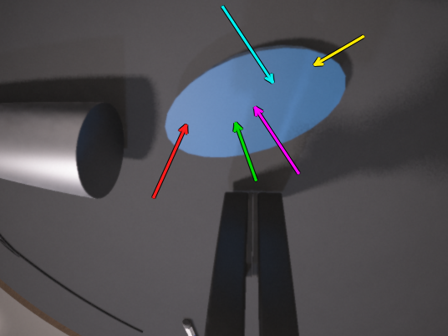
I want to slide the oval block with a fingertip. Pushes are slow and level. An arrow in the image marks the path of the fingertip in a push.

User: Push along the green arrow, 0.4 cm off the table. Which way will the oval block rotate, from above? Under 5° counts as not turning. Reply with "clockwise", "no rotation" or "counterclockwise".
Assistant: clockwise

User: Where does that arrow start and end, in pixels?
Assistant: From (255, 180) to (235, 123)
